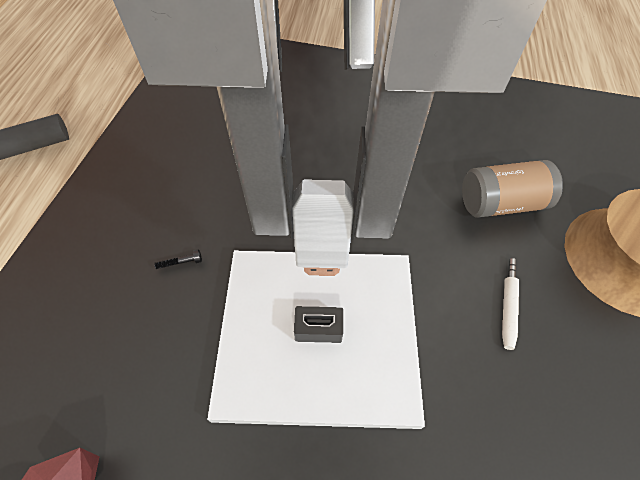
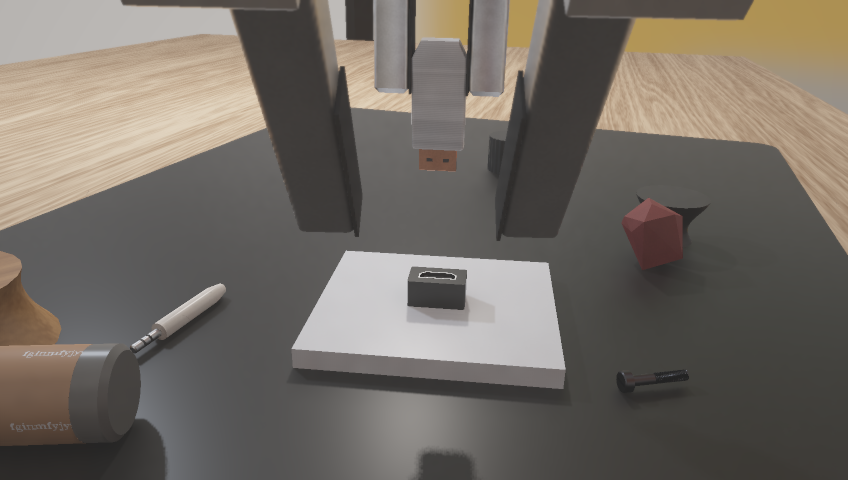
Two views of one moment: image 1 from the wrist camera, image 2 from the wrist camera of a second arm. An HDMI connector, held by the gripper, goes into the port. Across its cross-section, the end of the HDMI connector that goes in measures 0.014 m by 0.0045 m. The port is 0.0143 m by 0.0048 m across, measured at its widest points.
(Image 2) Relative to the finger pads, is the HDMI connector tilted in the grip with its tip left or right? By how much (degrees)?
0°
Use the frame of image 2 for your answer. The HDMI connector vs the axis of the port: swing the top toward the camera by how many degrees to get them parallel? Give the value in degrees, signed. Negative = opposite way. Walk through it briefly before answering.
Tip at x=437, y=168
30 mm back along its center line: x=439, y=90
If it were straight, that would be at x=439, y=88
The difference has a component of 1.1 px toward the camera
At about 0.48 px/mm, that's 1.1 / 0.48 = 2.3 mm
Its top leans asin(2.3 / 30) = 4° that way, so its tip points away from the camera
Answer: -4
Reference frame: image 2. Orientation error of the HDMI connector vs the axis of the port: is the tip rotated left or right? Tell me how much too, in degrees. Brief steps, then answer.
Tip at x=437, y=168
30 mm back along its center line: x=439, y=90
If it were straight, that would be at x=439, y=88
The difference has a component of 0.4 px left
At about 2.78 px/mm, that's 0.4 / 2.78 = 0.1 mm
Its top leans asin(0.1 / 30) = 0° that way
Answer: 0°
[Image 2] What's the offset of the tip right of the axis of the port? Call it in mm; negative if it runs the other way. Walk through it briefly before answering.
Tip at x=437, y=168, port at x=437, y=275
Gap along the axis ≈ 46.3 mm
Pushed straight in, it lands at x=435, y=277
Its miss has a component of 2.5 px left
Scale that way ≈ 2.44 px/mm
Offset = 2.5 / 2.44 = 1.0 mm
Answer: -1.0
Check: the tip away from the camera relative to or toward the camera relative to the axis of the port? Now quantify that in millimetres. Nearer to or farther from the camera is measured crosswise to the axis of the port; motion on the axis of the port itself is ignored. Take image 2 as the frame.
2.5 mm toward
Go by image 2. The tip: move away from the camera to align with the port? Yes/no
yes
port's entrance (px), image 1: x=318, y=320
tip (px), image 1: x=321, y=271
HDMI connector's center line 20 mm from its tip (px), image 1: x=322, y=241
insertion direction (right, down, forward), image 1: [-0.01, 0.53, 0.85]
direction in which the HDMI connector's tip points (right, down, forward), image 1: [-0.01, 0.59, 0.81]
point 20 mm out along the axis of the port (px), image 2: x=438, y=230
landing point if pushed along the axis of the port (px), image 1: x=320, y=315
